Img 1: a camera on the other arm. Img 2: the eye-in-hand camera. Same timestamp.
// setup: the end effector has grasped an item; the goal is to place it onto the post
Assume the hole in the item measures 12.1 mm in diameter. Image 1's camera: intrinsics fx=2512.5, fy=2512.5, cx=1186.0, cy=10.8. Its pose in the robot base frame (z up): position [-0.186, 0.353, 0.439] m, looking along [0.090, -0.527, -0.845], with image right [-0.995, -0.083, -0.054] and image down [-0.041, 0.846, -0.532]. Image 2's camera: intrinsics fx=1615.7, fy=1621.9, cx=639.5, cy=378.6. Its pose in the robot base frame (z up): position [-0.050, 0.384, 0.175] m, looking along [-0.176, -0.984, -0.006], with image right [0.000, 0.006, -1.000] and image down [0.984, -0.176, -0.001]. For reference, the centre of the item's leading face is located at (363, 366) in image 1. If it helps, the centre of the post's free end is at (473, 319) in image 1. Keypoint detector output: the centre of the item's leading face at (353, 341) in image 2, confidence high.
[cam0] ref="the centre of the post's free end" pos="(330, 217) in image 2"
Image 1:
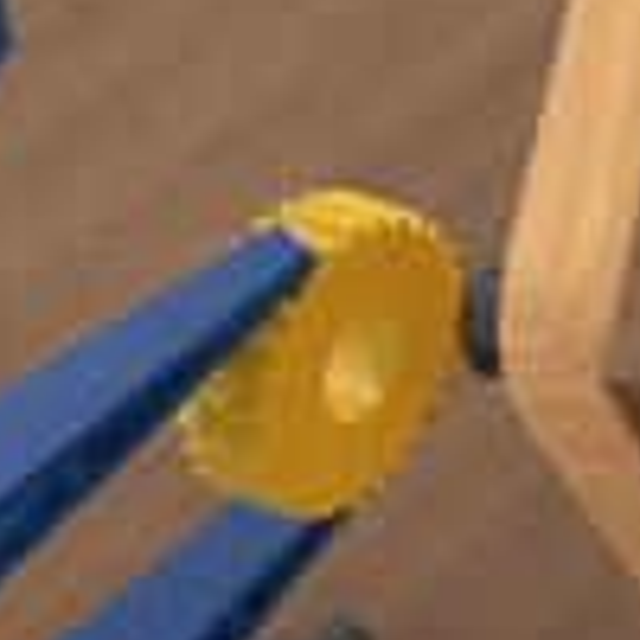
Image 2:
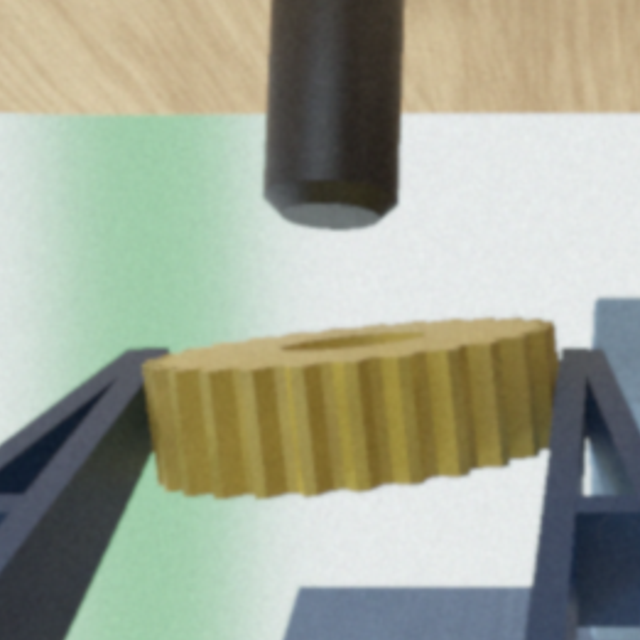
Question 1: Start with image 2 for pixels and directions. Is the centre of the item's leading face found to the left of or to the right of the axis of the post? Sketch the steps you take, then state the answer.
Leading end at (353, 341), post at (330, 217)
Gap along the axis ≈ 11.9 mm
Pushed straight on, it lands at (357, 202)
Its miss has a component of 26.7 px to the right
Scale that way ≈ 11.84 px/mm
Offset = 26.7 / 11.84 = 2.3 mm
Answer: right

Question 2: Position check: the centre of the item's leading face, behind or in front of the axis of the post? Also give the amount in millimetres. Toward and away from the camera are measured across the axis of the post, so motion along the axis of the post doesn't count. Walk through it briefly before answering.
Image 2: leading end at (353, 341), post at (330, 217)
Image 1: leading end at (363, 366), post at (473, 319)
Let g be the gap along the axis, d the offset away from image 2's camera, and s the offset to the right in image 2
s ≈ 2.3 mm
In image 2 it looks 10.1 mm out along the axis: 0.96 g + 0.27 d = 10.1
In image 1 it looks 5.5 mm across the axis (down is positive): -0.97 d + 0.24 s = 5.5
Solving: g = 12.0 mm, d = -5.1 mm
Answer: in front, 5.1 mm

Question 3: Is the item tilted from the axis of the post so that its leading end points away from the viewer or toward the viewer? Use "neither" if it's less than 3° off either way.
toward

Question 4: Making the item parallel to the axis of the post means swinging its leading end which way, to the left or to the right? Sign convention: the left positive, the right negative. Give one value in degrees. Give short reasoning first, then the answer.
Leading end at (353, 341)
10 mm back along its center line: (366, 459)
If it were straight, that would be at (349, 461)
The difference has a component of 17.0 px to the right
At about 12.22 px/mm, that's 17.0 / 12.22 = 1.4 mm
Its rear end leans asin(1.4 / 10) = 8° that way, so its leading end points to the left
Answer: -8
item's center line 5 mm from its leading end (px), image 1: (325, 352)
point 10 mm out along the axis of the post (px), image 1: (382, 314)
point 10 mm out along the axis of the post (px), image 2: (326, 330)
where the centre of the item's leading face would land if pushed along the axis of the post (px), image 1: (471, 372)
